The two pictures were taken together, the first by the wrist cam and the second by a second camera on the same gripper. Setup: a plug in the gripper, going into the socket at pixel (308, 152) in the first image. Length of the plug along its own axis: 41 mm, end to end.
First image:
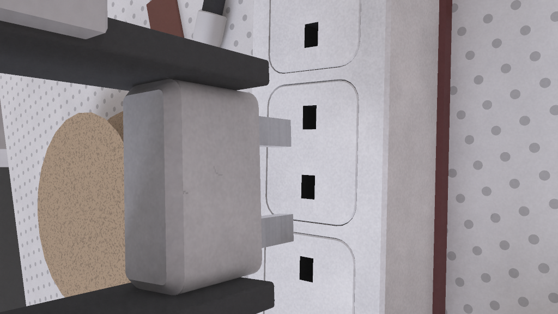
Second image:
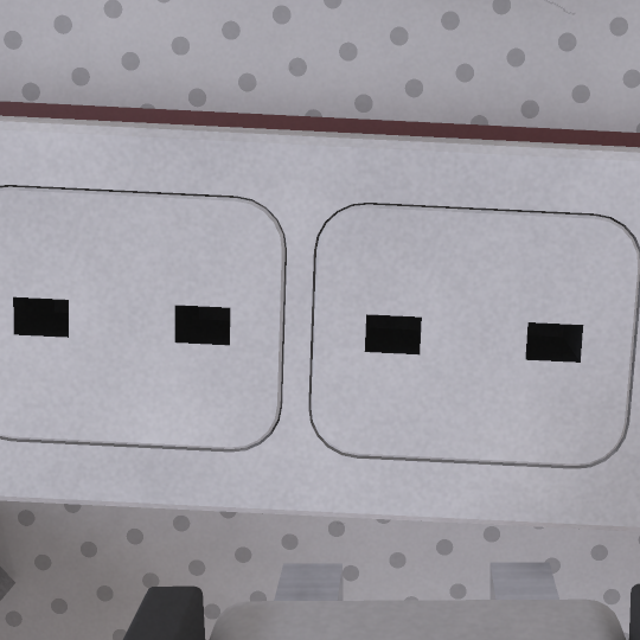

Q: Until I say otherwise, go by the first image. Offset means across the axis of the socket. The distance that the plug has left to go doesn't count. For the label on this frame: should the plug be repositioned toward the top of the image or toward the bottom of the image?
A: Top
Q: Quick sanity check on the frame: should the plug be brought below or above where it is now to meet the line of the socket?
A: Above
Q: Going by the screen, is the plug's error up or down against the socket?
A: The error is down on the screen.
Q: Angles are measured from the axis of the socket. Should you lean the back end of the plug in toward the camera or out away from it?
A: away
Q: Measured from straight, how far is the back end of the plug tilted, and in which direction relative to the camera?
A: 3°, toward the camera
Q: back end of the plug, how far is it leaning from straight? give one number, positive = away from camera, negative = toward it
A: -3°
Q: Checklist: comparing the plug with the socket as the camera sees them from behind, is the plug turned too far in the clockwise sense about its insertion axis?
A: No
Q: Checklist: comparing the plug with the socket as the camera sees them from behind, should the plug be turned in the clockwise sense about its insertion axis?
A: Yes
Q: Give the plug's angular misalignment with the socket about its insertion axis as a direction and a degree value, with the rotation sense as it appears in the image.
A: anticlockwise 3 deg
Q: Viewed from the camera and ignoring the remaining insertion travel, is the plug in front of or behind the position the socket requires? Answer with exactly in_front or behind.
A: in_front
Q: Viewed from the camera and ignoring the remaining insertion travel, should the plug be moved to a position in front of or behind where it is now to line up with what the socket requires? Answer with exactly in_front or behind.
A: behind
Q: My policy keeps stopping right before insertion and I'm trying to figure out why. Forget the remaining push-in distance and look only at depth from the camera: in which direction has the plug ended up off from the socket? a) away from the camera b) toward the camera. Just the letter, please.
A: b
